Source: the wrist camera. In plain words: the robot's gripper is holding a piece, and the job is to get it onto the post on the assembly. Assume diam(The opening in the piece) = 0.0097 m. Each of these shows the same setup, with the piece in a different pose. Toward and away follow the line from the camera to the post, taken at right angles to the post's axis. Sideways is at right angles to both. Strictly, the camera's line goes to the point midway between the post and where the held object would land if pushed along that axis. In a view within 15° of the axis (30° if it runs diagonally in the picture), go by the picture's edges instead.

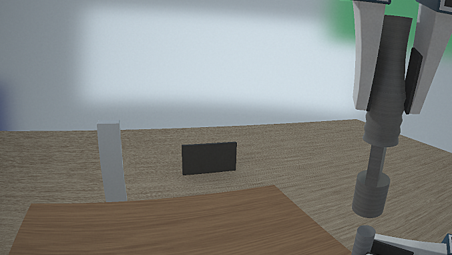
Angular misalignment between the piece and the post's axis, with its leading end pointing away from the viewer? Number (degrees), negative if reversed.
0
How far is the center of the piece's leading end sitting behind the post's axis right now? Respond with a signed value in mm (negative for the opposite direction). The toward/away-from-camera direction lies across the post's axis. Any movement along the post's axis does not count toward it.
4
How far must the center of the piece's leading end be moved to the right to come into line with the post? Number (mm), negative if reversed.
2

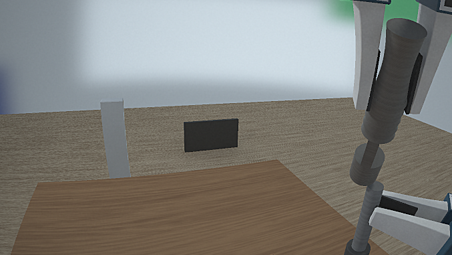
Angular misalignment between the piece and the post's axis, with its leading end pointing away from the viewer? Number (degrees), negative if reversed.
23
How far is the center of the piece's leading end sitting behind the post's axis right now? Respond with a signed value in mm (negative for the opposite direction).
3
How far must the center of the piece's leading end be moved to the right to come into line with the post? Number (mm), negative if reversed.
8
